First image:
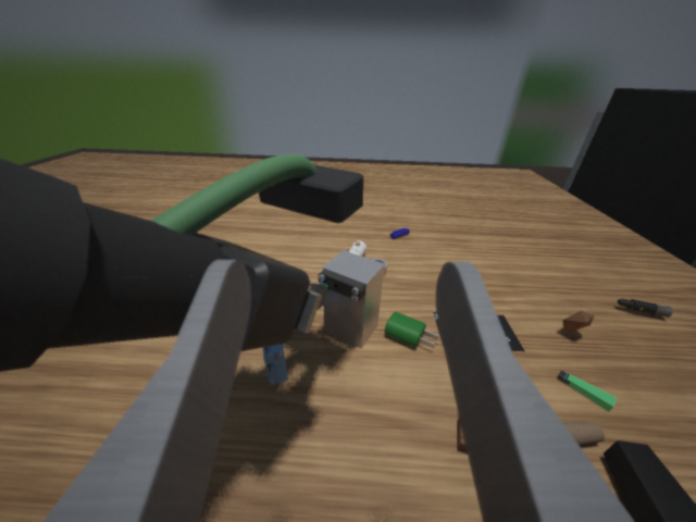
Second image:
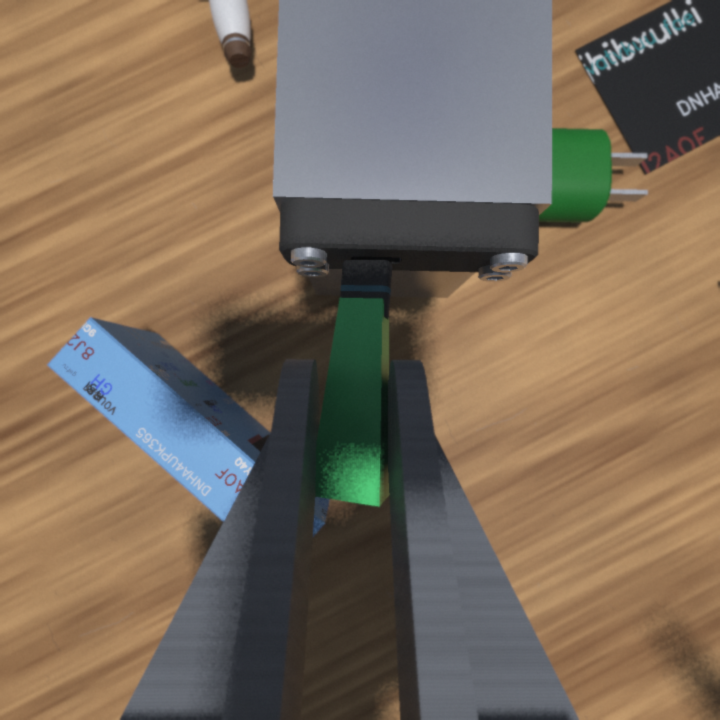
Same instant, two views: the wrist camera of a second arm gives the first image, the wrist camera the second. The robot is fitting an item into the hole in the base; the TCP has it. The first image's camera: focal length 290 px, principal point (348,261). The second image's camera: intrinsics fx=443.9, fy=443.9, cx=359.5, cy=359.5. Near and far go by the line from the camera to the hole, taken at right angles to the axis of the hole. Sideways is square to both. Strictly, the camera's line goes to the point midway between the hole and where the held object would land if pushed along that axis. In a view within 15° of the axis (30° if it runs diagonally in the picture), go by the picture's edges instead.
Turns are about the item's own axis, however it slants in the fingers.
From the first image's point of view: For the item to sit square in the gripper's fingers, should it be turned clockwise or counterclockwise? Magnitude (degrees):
clockwise, 16°
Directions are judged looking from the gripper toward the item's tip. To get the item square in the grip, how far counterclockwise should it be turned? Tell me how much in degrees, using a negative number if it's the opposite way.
-16
